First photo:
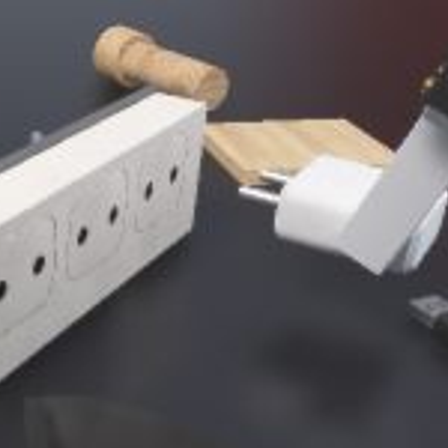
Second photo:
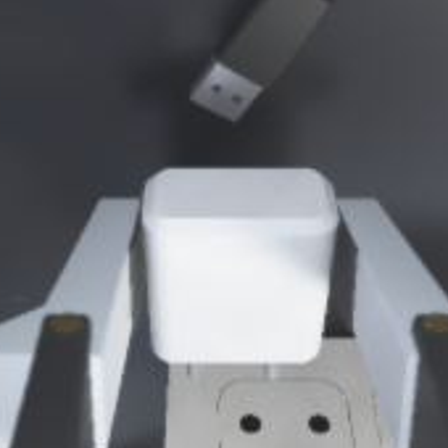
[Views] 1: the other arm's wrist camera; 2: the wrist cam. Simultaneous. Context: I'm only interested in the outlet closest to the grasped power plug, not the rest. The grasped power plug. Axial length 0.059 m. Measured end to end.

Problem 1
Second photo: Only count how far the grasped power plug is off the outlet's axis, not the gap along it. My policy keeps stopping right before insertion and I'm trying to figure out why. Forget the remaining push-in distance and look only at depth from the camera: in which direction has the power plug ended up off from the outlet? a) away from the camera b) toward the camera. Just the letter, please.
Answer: b
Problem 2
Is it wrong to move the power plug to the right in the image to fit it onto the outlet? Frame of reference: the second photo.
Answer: No
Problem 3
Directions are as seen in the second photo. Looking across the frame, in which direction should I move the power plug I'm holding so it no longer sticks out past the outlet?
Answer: To the right.
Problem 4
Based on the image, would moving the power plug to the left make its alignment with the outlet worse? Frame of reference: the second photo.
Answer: Yes
